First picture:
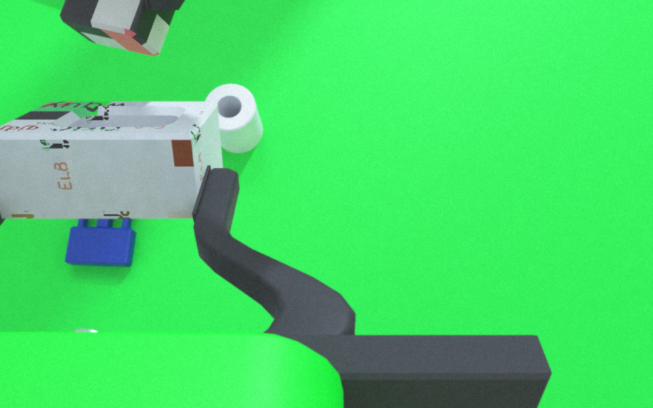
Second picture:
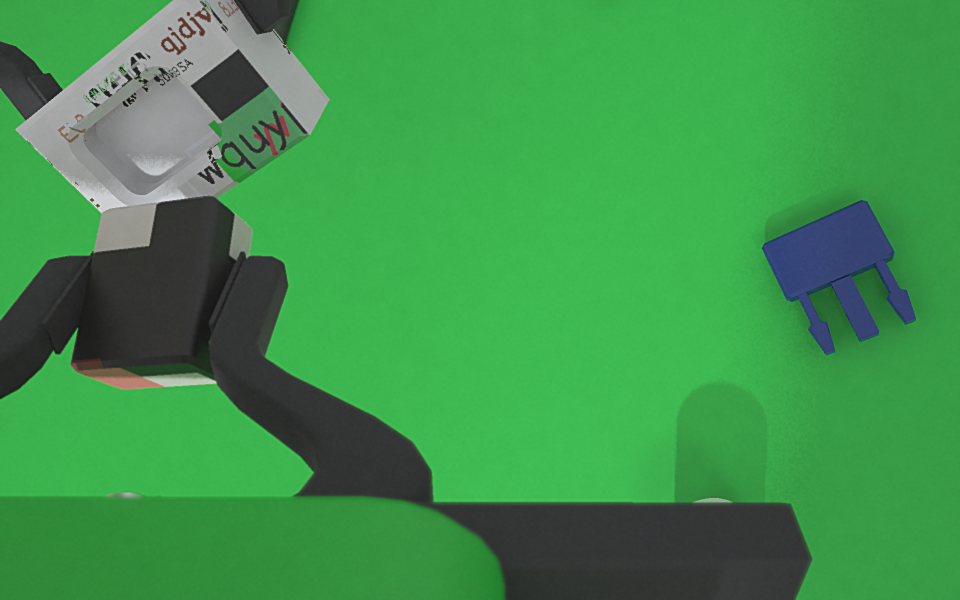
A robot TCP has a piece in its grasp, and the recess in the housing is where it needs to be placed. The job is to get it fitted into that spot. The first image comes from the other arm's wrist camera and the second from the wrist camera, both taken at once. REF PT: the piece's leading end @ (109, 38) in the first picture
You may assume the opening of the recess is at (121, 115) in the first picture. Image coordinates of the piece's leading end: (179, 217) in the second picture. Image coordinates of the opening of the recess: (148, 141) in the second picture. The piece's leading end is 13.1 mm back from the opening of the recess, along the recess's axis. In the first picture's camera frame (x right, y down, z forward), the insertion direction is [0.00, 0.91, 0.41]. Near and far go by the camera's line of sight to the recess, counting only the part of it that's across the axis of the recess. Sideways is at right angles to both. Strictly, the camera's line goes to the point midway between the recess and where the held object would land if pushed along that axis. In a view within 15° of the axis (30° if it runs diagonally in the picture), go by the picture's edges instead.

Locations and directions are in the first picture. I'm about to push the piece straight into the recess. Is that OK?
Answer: No. Tilt the piece's rear end 27 degrees to the left and 22 degrees toward the viewer, pivoting on its leading end. Twist it 20 degrees anticlockwise, as seen from its rear end. Move the piece 9.7 mm toward the viewer. Then push it straight in.
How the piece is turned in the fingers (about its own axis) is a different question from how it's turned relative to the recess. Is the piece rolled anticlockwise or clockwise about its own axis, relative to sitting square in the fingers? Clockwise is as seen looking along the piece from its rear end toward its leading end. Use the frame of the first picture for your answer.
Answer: anticlockwise
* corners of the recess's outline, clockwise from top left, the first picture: (55, 124), (84, 108), (180, 108), (163, 124)
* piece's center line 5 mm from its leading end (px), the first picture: (117, 15)
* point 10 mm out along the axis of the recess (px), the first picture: (113, 62)
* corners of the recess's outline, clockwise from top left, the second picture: (71, 141), (163, 70), (226, 140), (135, 205)
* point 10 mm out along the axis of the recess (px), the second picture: (120, 170)
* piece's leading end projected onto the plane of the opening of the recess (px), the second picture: (209, 176)
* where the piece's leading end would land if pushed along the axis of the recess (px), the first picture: (119, 104)
